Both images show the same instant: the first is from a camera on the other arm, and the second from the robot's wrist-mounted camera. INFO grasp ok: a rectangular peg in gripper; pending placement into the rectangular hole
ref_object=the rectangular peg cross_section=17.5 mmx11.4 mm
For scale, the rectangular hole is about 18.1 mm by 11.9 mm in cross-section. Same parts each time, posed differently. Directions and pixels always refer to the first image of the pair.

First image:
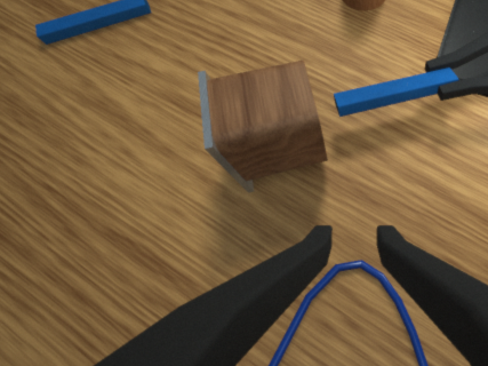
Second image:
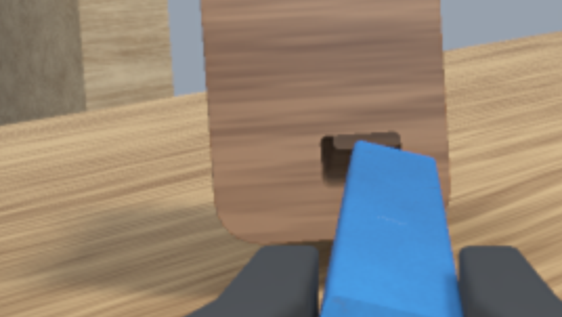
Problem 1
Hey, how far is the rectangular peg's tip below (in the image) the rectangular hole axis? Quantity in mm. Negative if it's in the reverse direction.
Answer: -5
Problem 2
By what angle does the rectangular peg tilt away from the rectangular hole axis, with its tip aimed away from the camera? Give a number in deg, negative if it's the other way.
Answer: 0.0
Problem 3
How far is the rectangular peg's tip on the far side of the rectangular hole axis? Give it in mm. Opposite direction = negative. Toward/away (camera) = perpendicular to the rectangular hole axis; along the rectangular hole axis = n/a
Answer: 4
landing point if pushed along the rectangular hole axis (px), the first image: [315, 110]

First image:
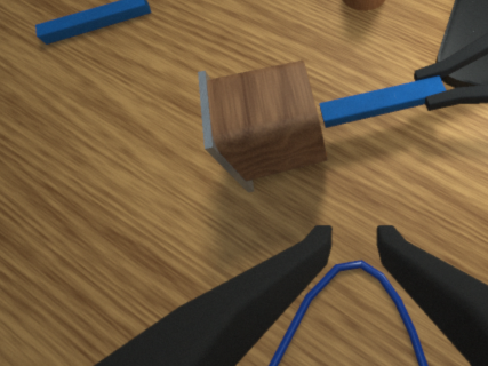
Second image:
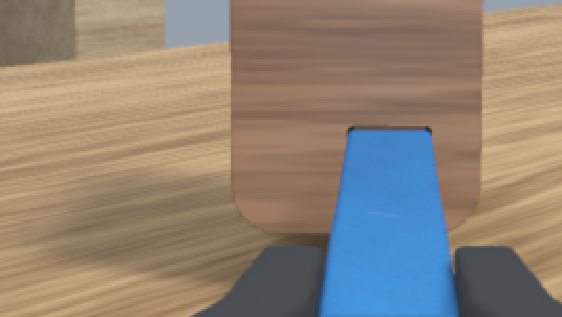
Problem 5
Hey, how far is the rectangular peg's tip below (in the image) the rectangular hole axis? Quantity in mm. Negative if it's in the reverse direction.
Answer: 0
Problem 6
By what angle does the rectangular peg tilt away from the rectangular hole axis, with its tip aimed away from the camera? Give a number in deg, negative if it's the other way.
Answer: 0.0
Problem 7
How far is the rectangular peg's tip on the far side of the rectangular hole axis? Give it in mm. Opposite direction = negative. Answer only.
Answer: 0
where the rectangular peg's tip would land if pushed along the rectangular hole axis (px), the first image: [316, 117]
